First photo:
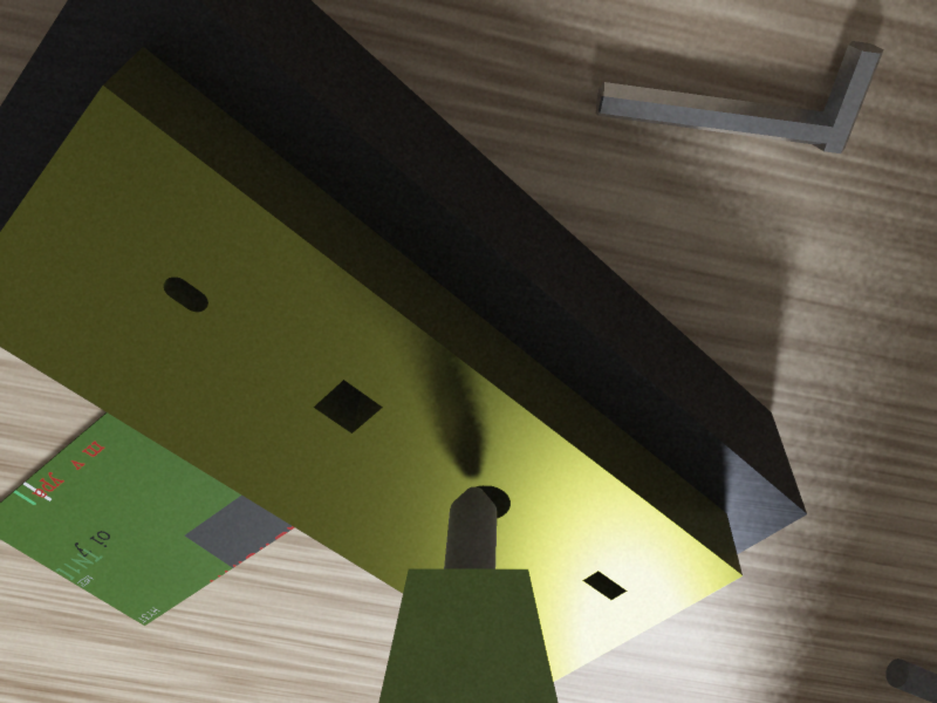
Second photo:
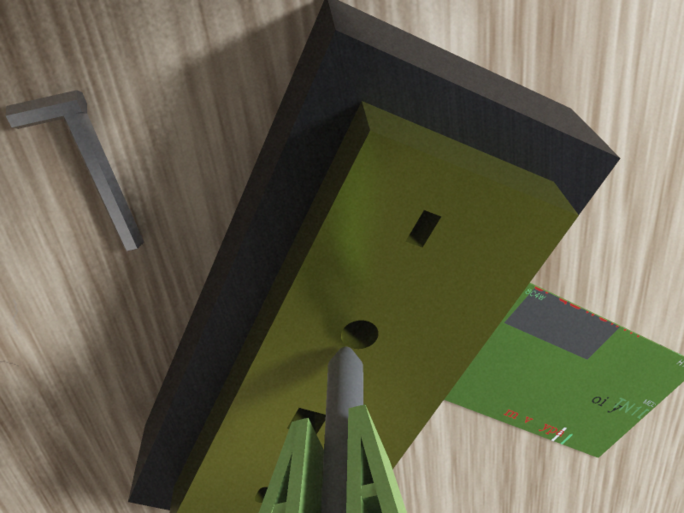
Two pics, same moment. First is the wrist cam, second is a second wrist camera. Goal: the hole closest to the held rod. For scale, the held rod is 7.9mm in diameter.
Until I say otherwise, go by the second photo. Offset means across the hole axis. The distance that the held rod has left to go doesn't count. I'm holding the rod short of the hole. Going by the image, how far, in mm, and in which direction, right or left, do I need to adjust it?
3.7 mm, right
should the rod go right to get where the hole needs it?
yes
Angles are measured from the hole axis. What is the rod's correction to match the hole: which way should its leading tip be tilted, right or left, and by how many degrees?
Left, 6 degrees
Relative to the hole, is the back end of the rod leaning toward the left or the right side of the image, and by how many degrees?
Toward the left side, 6 degrees
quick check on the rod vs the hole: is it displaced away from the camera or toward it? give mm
away from the camera, 2.8 mm
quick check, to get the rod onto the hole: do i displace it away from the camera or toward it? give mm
toward the camera, 2.8 mm
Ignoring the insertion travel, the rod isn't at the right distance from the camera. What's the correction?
Bring it closer to the camera.
